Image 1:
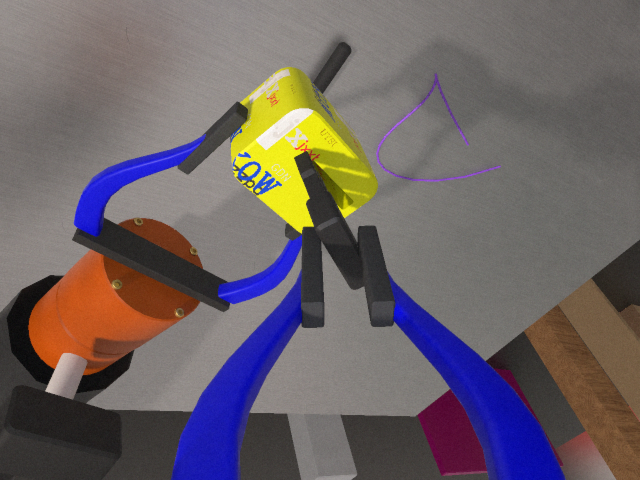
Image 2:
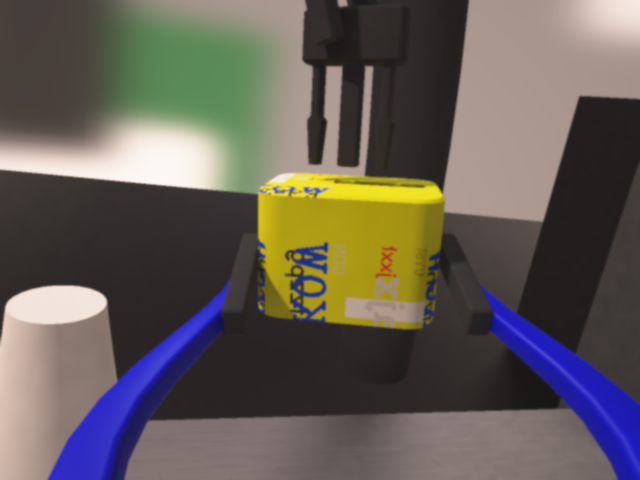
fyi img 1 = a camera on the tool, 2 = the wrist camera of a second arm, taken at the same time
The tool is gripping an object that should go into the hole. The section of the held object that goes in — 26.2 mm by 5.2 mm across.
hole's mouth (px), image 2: (379, 184)
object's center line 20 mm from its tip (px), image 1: (327, 211)
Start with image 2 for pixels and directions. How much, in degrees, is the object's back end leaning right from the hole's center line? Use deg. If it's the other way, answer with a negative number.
1
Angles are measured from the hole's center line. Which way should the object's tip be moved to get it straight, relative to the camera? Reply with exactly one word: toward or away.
away
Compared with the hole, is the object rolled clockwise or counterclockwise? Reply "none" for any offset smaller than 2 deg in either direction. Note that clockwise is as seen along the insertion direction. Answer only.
clockwise
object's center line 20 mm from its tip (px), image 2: (352, 96)
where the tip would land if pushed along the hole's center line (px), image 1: (311, 171)
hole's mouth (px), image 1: (328, 186)
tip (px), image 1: (314, 179)
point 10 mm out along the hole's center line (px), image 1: (333, 202)
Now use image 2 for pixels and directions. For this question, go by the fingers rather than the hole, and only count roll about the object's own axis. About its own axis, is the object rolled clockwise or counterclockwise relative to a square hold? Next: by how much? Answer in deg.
24 deg counterclockwise
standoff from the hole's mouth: 5 mm
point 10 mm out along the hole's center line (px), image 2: (381, 150)
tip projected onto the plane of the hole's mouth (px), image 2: (347, 182)
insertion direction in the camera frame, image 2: [-0.03, 0.96, 0.27]
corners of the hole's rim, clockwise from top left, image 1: (300, 168), (312, 159), (354, 202), (342, 210)
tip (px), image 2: (348, 166)
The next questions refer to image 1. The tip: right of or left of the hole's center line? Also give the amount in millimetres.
4 mm left
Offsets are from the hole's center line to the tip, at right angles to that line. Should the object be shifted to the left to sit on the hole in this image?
No
